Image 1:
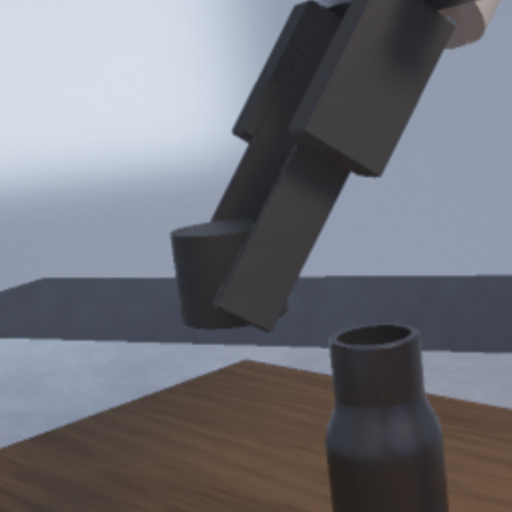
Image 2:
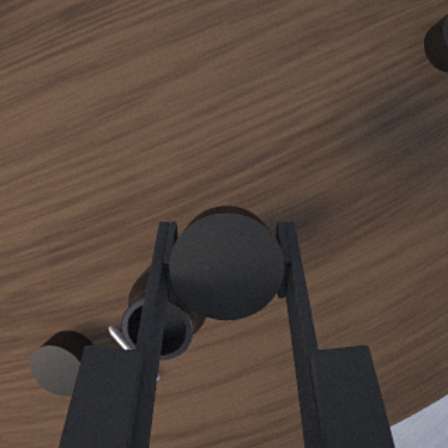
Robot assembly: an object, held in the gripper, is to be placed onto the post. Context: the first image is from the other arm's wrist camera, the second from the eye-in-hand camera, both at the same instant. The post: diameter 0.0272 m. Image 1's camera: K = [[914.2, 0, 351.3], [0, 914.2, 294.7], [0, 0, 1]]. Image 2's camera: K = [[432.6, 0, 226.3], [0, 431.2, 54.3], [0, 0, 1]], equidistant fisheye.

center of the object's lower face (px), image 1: (235, 315)
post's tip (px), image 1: (374, 335)
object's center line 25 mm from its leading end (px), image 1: (225, 234)
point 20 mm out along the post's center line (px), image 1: (367, 269)
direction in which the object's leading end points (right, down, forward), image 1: [0.09, 0.97, 0.21]
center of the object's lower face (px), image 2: (226, 251)
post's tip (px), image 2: (156, 329)
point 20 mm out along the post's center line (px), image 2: (147, 349)
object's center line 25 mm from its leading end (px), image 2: (226, 266)
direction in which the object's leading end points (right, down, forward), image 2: [0.00, 0.27, 0.96]
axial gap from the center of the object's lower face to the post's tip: 8 mm
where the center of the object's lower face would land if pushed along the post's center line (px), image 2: (226, 247)
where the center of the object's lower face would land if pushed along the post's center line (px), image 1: (238, 339)

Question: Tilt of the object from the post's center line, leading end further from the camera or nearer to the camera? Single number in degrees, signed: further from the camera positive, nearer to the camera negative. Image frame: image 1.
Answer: 0

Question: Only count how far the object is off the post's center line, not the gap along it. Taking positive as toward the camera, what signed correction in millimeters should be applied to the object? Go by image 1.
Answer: +13 mm

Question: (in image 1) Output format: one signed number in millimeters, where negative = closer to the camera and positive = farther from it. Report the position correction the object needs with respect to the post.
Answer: -13
